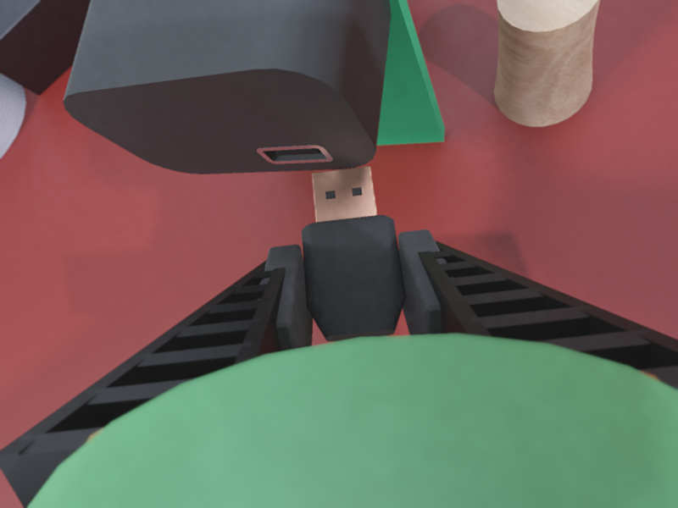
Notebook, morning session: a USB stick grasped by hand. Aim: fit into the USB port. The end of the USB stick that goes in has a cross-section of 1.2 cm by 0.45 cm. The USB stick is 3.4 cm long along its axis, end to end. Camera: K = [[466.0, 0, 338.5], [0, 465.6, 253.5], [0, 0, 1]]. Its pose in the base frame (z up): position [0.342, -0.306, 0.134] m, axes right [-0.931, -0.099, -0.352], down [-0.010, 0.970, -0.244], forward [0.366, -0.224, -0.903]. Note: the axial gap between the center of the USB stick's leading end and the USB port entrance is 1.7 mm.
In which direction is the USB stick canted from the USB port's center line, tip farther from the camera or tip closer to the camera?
Farther

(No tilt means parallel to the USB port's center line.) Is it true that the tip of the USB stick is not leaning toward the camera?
Yes

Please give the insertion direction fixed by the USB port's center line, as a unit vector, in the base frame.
[-0.02, -1.00, 0.00]

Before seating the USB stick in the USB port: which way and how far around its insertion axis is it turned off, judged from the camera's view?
clockwise 17°

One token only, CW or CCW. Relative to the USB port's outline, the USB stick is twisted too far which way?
CW

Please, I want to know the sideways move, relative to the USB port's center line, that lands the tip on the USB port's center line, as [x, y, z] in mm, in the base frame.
[7.9, -0.2, 6.6]

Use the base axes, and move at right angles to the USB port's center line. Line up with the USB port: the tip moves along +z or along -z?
+z

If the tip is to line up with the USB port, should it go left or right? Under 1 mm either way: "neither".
Left

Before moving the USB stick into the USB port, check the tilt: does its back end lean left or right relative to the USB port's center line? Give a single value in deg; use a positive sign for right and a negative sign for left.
+11

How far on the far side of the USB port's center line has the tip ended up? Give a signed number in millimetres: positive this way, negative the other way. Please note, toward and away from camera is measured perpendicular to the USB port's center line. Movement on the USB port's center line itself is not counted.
+2

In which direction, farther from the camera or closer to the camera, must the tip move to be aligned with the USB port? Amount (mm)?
Closer, 2 mm
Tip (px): (341, 174)
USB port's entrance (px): (294, 154)
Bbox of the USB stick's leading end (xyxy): [311, 165, 370, 183]
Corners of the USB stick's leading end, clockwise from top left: (311, 172), (370, 165), (370, 177), (314, 183)
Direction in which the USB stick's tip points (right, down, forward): [-0.10, -0.92, 0.38]
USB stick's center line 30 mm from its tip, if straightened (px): (323, 319)
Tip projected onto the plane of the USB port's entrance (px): (342, 166)
